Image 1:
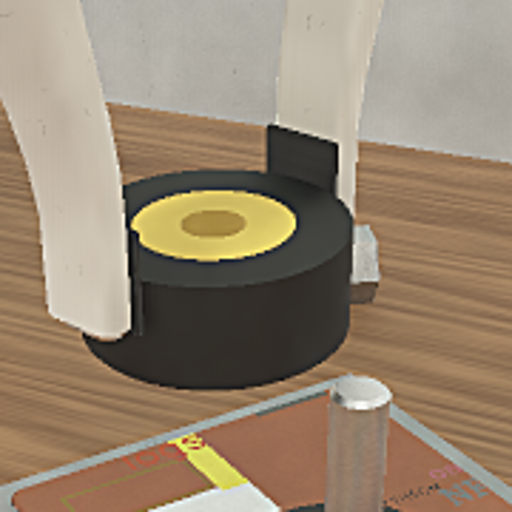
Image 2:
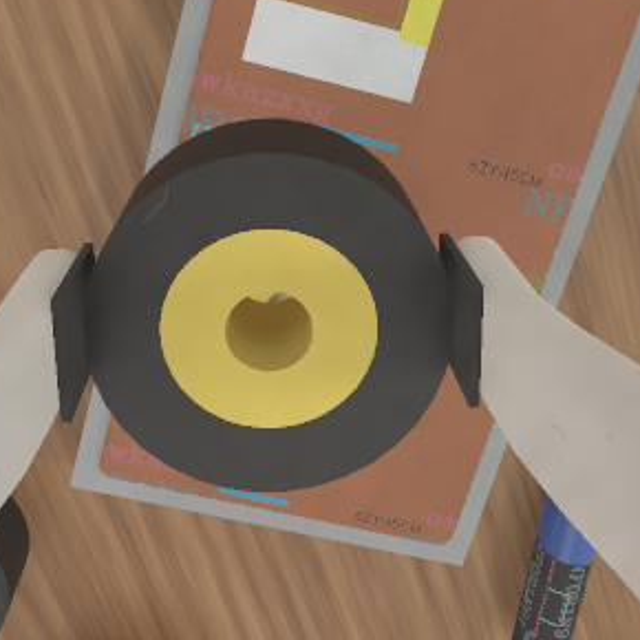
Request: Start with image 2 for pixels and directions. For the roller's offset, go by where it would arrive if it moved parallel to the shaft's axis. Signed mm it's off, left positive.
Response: 3.0 mm

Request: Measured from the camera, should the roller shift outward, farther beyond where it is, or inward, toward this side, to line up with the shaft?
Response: Outward
